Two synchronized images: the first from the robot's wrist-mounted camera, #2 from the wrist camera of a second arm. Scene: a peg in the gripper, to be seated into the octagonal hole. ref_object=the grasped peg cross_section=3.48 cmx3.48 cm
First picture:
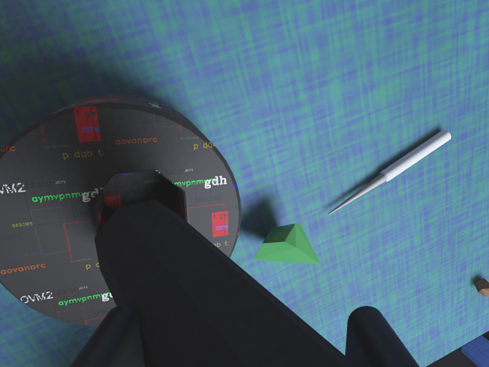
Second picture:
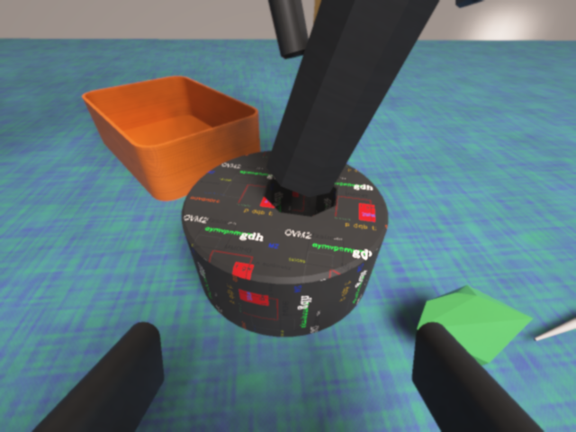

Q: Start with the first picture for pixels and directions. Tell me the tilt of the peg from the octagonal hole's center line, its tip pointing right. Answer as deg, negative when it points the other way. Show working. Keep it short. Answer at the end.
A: Tip at (141, 241)
50 mm back along its center line: (196, 311)
If it were straight, that would be at (143, 330)
The difference has a component of 54.7 px right
At about 3.6 px/mm, that's 54.7 / 3.6 = 15.2 mm
Its back end leans asin(15.2 / 50) = 18° that way, so its tip points left
Answer: -18

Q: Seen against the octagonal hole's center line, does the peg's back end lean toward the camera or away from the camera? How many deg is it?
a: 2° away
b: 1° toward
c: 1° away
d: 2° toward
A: d

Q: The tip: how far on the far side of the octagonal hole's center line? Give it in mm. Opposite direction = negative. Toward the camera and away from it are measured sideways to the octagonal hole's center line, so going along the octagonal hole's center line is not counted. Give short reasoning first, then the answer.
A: The first picture: tip at (141, 241), octagonal hole at (140, 214)
The second picture: tip at (300, 172), octagonal hole at (301, 191)
Let g be the gap along the axis, d the offset away from the first picture's camera, and s the offset to the right in the first picture
s ≈ 0.2 mm
In the first picture it looks 11.4 mm out along the axis: 0.42 g + 0.91 d = 11.4
In the second picture it looks 9.8 mm out along the axis: 0.81 g - 0.58 d - 0.13 s = 9.8
Solving: g = 15.9 mm, d = 5.2 mm
Answer: 5.2
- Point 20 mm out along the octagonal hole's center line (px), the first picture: (141, 234)
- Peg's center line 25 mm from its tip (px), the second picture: (319, 130)
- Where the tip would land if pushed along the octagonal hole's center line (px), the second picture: (299, 196)
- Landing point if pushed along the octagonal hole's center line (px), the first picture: (141, 224)
